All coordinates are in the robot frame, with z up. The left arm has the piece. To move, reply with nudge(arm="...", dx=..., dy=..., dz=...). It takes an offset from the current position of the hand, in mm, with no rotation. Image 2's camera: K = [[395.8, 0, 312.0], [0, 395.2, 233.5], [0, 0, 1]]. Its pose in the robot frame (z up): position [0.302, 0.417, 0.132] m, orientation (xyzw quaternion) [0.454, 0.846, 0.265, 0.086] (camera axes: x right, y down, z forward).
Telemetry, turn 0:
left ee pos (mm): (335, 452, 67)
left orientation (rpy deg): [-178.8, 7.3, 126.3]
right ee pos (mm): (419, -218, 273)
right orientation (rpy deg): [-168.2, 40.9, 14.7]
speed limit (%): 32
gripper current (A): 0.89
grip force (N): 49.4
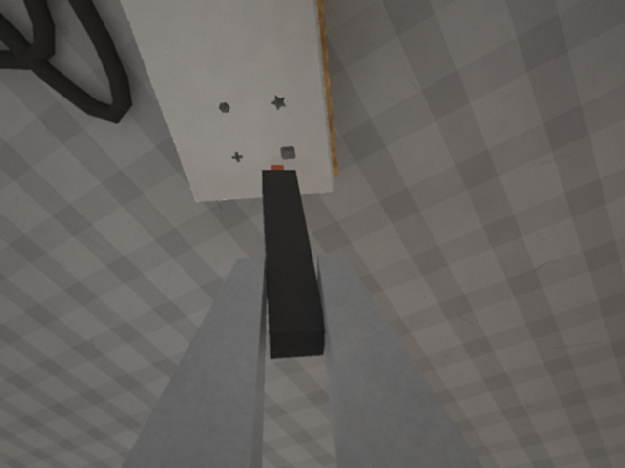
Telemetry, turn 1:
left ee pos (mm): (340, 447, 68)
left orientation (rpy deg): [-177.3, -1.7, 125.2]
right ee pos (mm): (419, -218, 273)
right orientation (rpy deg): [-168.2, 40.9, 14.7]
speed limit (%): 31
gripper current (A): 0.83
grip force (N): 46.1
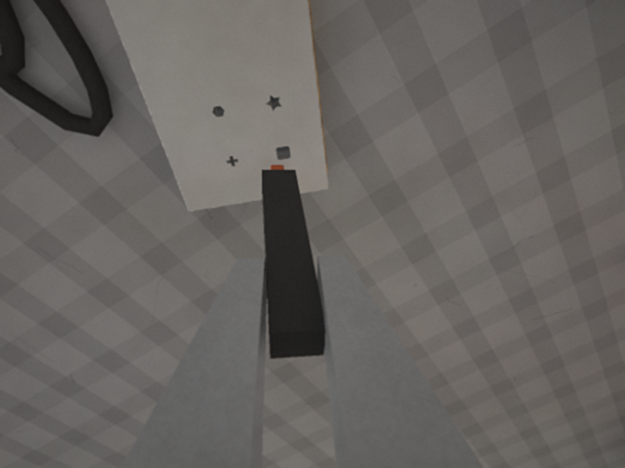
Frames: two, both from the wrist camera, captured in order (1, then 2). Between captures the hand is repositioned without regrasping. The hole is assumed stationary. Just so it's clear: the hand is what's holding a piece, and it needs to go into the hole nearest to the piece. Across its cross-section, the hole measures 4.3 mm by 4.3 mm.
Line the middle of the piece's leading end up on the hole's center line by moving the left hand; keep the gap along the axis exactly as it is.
nudge(arm="left", dx=-2, dy=1, dz=0)

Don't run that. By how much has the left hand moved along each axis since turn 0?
(5, -5, 1)
